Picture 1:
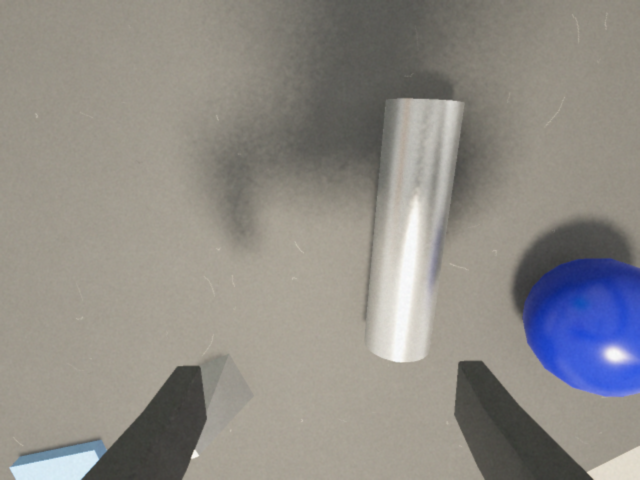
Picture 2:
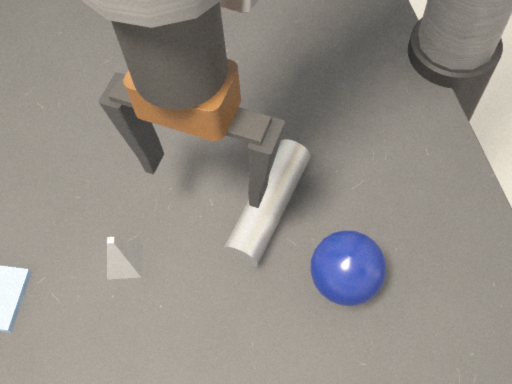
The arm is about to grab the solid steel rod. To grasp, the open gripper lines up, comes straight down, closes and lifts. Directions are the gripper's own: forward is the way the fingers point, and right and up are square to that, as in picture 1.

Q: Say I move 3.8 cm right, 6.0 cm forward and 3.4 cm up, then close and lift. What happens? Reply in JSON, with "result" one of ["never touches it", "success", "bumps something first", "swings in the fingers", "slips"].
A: {"result": "slips"}
